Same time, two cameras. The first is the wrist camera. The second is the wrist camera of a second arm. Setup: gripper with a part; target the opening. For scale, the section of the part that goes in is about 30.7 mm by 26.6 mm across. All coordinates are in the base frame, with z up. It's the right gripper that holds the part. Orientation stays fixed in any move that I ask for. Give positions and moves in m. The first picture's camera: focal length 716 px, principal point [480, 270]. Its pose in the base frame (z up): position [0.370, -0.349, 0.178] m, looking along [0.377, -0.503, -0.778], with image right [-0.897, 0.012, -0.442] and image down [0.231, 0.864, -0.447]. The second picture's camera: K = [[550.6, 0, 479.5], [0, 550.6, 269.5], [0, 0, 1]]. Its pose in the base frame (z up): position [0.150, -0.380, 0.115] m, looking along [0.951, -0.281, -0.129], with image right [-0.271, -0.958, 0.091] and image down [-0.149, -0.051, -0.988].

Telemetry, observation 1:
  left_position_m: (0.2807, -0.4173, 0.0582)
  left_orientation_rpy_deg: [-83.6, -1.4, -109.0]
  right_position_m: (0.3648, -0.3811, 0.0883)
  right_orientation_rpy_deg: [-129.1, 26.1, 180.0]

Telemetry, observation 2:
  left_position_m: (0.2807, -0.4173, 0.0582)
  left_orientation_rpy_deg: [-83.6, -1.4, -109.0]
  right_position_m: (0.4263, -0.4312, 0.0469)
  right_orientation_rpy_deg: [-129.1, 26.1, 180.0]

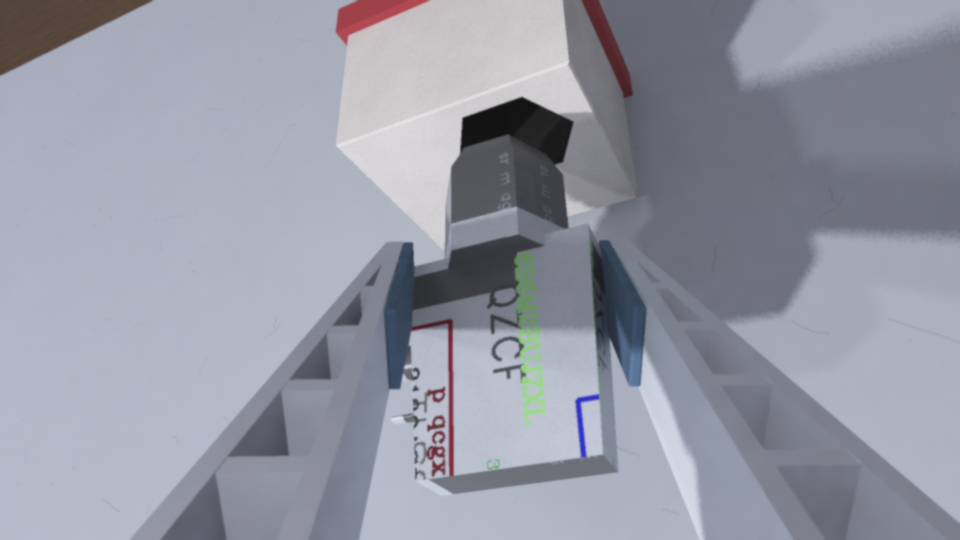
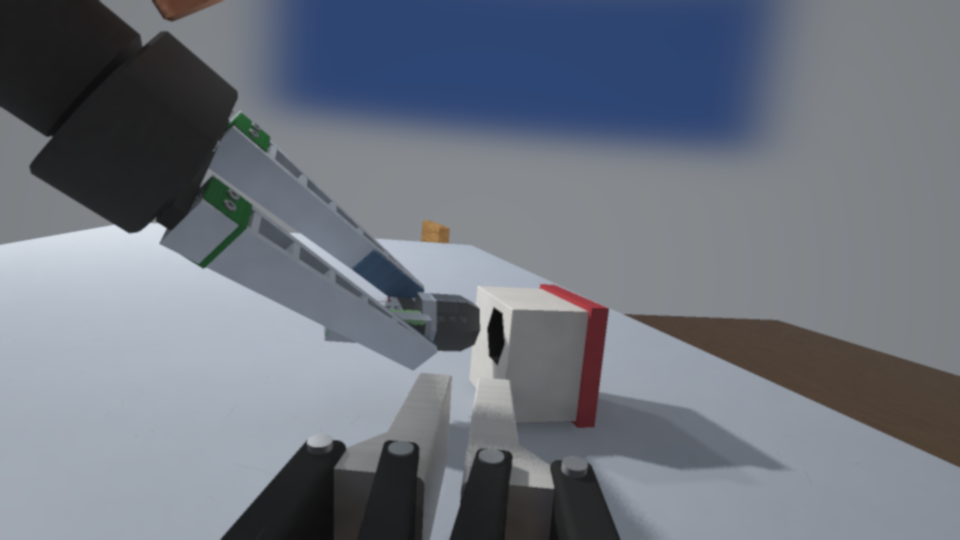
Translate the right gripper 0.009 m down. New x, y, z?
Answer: (0.4263, -0.4312, 0.0379)
